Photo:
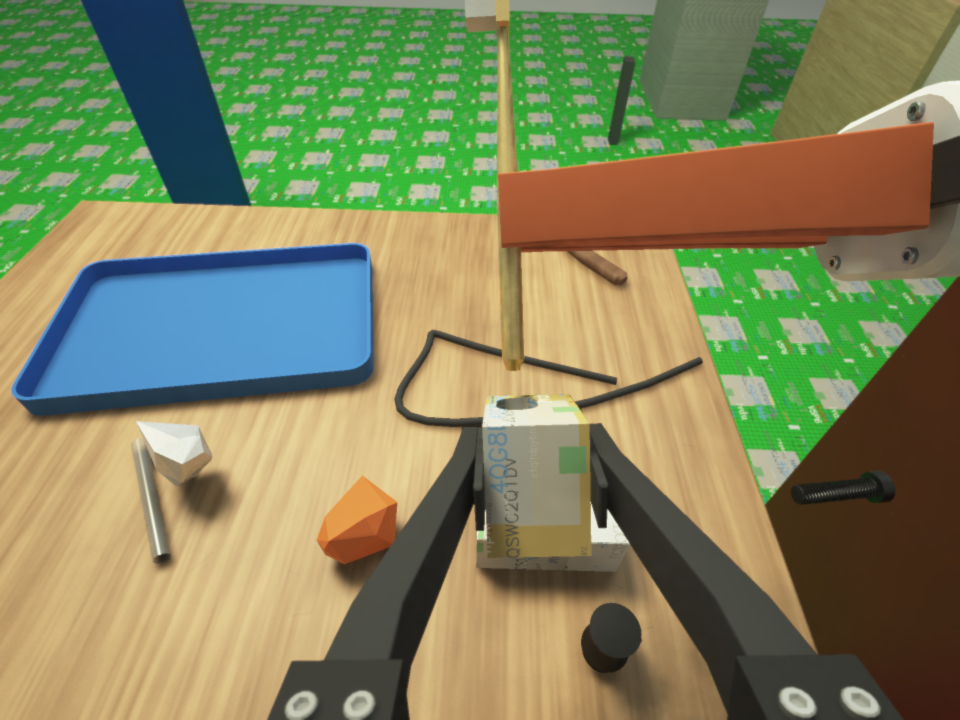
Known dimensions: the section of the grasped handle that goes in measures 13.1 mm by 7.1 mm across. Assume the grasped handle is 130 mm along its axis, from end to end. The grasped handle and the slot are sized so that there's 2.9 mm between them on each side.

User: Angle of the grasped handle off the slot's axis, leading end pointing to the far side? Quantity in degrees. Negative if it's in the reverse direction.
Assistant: 0
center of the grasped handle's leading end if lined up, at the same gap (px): [516, 374]
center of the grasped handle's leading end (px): [513, 369]
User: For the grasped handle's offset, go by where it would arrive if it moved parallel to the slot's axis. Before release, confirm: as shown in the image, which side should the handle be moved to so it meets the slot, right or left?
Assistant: Right
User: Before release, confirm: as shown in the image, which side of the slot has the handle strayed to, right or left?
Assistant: Left
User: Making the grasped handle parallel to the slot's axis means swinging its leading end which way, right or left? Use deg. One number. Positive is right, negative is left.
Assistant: 0
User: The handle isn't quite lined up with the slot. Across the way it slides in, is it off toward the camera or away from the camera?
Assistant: away
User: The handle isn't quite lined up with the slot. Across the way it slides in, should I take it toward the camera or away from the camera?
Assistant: toward
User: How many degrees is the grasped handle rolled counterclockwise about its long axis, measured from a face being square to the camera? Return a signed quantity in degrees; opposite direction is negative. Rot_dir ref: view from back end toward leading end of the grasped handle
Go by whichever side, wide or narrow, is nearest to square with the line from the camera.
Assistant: +1
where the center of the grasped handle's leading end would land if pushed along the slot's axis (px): [514, 397]
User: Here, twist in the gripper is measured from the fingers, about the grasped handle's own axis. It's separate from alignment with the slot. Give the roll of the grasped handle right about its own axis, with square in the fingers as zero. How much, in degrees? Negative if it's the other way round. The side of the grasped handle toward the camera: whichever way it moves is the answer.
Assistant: 0
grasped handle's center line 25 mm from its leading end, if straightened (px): [510, 292]
